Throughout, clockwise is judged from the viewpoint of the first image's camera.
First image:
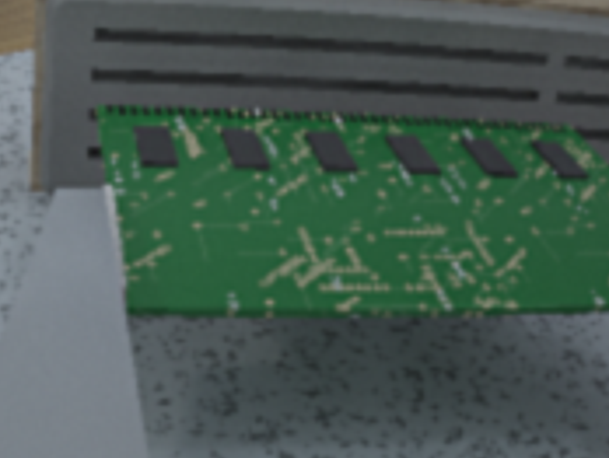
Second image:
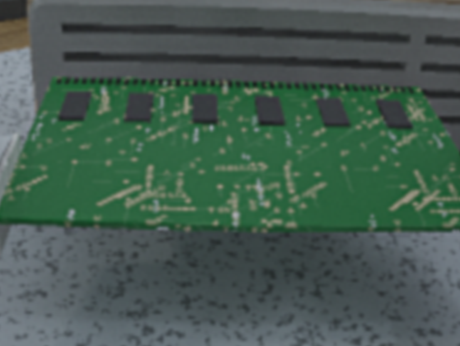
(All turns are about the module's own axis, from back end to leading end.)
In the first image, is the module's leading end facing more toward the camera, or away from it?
Away
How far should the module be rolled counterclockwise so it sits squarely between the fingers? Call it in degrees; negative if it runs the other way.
2
